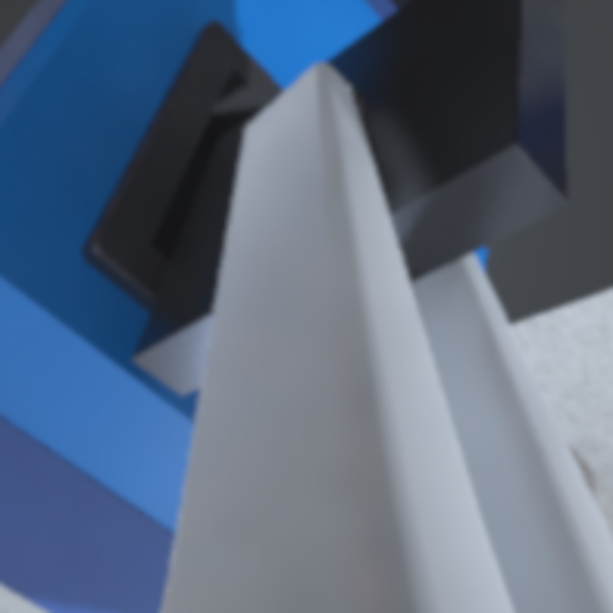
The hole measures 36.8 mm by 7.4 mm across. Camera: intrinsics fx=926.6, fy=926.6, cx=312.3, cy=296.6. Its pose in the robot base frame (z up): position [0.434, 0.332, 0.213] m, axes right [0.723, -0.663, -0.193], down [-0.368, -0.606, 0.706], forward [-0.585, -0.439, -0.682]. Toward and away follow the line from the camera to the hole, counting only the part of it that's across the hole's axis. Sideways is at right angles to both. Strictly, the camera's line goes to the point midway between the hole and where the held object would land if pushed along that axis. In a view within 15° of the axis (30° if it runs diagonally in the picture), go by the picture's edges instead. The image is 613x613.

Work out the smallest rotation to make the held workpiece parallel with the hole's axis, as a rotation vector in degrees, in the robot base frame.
[0, 0, -1]
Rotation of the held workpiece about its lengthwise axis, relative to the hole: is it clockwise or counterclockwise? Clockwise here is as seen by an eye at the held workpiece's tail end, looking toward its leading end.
Counterclockwise
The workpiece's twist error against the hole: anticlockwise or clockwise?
The twist error is anticlockwise.
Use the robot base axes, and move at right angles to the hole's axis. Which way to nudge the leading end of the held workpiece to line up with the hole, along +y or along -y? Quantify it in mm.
2 mm +y
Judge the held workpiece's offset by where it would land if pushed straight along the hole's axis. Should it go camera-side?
No.
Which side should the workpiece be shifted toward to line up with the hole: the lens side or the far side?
the far side
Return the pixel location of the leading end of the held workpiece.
[201, 255]
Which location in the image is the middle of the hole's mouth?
[217, 166]
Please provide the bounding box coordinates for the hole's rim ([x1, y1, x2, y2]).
[150, 67, 270, 285]
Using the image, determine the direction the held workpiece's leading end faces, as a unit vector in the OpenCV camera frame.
[-0.71, 0.38, 0.59]
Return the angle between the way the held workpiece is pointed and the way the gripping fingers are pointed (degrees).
71
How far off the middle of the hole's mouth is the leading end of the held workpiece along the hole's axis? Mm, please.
1 mm
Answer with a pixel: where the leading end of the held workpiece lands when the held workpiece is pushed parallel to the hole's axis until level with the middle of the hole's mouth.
[193, 260]
